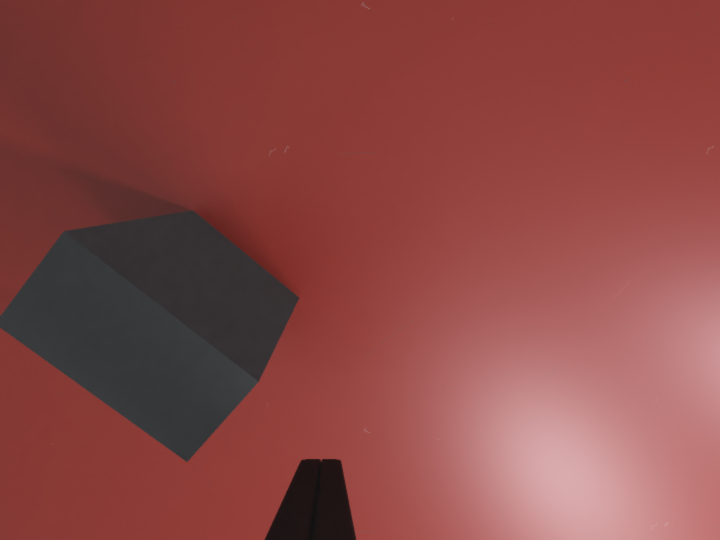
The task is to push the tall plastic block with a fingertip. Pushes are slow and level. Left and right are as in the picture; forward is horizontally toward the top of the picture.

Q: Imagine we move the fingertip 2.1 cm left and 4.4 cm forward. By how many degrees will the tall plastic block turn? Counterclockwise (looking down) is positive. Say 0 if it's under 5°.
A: 15

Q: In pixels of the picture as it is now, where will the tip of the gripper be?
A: (246, 329)

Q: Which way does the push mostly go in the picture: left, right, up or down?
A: up

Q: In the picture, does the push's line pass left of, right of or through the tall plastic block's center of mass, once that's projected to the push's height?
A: Right of it

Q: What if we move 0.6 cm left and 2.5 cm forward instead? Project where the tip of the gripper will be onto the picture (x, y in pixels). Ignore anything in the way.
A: (297, 391)

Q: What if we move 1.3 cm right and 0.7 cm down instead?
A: (362, 452)

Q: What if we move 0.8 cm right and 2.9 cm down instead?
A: (348, 416)

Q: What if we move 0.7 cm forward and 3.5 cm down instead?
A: (327, 390)

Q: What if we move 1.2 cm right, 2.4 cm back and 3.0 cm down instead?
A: (358, 469)

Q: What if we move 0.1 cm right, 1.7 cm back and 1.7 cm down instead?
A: (328, 477)
